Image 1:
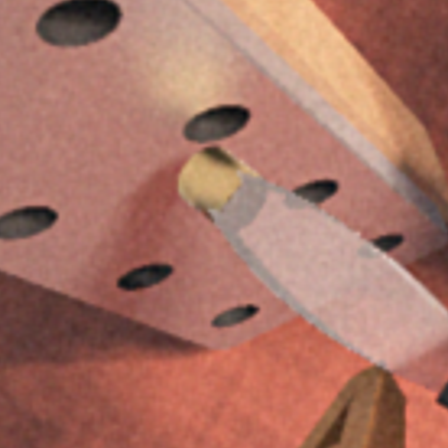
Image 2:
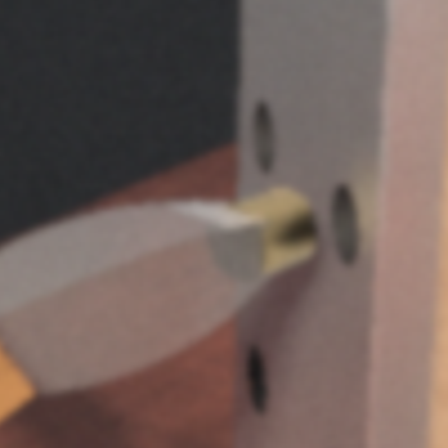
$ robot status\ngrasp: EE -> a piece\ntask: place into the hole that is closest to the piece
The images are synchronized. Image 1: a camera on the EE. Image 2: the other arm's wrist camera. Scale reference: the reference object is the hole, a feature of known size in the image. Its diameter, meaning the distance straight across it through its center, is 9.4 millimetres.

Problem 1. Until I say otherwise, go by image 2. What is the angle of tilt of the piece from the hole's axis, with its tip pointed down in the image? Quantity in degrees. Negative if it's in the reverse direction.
-11
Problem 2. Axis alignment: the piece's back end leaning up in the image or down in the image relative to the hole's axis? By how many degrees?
Down, 11 degrees
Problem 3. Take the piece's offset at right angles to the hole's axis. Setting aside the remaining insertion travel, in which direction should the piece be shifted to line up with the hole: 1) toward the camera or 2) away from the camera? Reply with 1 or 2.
1
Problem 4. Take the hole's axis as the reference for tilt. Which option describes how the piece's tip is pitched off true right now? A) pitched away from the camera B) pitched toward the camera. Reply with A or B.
A
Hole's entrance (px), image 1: [217, 124]
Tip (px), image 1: [201, 172]
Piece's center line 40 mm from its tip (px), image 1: [425, 347]
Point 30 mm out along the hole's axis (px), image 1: [285, 327]
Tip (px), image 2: [289, 224]
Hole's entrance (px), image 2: [345, 224]
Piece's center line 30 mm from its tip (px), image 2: [74, 305]
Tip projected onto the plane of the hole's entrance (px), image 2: [331, 220]
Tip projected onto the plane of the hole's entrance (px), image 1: [192, 141]
